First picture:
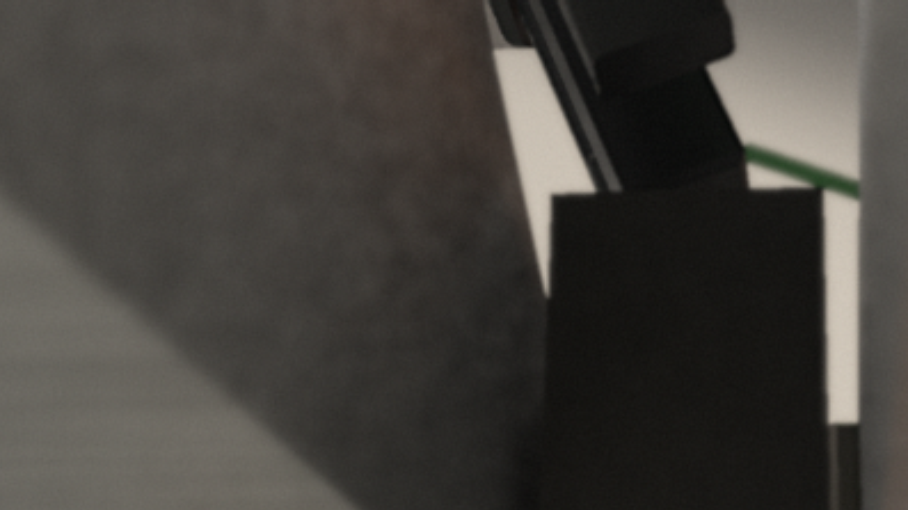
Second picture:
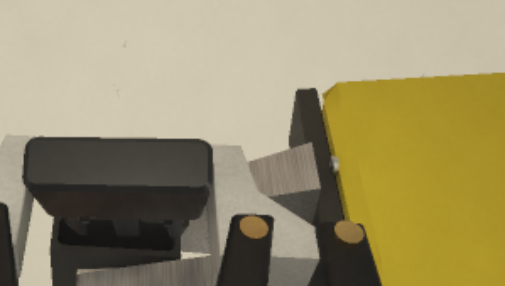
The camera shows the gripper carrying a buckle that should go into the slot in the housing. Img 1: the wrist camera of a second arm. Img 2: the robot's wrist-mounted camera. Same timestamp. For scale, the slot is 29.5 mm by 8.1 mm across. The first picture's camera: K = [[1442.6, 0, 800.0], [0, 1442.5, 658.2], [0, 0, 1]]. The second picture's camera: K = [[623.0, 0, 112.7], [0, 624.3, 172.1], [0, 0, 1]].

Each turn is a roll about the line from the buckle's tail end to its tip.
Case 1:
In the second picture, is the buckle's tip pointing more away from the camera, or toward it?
Away
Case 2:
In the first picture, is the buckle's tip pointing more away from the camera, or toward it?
Toward
